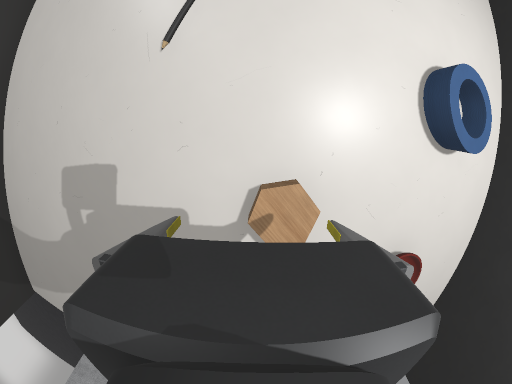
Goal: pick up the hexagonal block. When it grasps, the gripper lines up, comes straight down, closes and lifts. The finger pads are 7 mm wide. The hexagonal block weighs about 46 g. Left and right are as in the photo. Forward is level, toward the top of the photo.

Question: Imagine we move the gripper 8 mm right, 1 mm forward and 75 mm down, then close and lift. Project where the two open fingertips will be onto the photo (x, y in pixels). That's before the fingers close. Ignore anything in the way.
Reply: (212, 190) and (312, 193)

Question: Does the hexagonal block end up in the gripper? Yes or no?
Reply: No

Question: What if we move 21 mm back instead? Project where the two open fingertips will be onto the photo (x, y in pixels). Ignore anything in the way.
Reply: (184, 245) and (323, 249)

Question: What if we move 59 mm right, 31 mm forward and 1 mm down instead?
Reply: (266, 175) and (399, 181)
